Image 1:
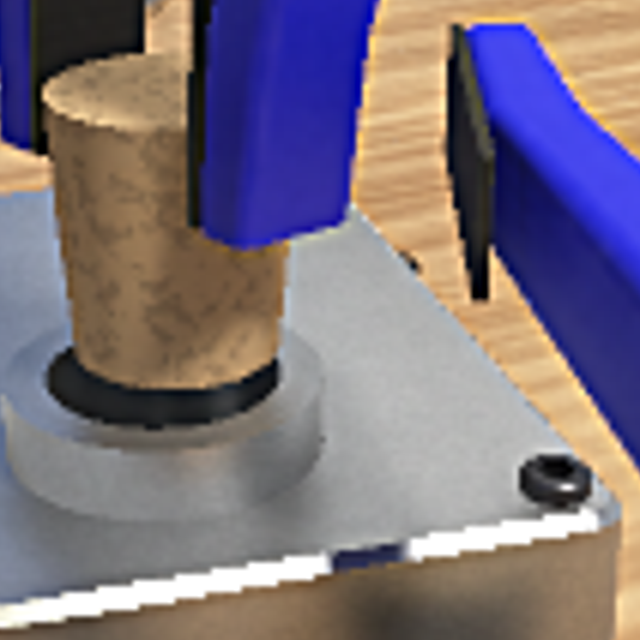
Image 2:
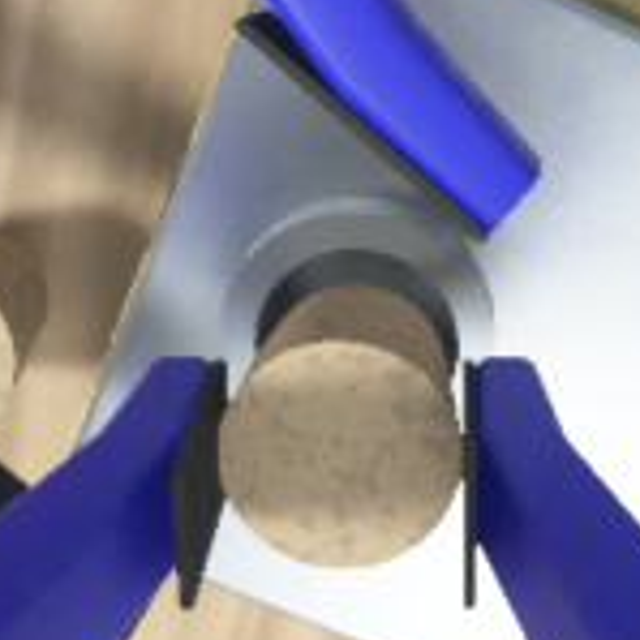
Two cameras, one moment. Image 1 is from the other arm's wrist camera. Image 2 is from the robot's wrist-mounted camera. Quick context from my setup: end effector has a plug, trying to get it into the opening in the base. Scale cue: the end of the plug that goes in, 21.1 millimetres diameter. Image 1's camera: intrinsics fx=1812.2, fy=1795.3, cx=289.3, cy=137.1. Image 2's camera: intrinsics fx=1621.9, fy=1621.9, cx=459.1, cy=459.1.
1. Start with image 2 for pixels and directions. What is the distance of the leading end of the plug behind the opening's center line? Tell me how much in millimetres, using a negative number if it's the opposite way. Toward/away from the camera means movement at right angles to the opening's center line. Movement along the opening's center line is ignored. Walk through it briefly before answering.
Image 2: leading end at [356, 371], opening at [356, 348]
Image 1: leading end at [177, 342], opening at [164, 372]
Let g be the gap along the axis, d the offset away from image 2's camera, and s the offset to the right in image 2
s ≈ 0.4 mm
In image 2 it looks 2.3 mm out along the axis: 0.31 g + 0.95 d = 2.3
In image 1 it looks 2.7 mm out along the axis: 0.89 g + 0.19 d + 0.41 s = 2.7
Solving: g = 2.5 mm, d = 1.6 mm
Answer: 1.6

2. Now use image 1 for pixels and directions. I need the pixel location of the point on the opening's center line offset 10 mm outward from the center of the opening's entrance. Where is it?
[161, 273]

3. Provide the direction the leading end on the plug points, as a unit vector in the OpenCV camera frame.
[0.00, 0.94, 0.33]

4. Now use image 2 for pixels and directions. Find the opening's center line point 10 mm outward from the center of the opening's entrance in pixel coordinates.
[350, 379]

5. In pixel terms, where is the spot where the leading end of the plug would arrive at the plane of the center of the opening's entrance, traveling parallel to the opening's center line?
[357, 364]

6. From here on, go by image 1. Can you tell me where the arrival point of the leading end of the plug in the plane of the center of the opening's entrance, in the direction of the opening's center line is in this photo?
[178, 366]
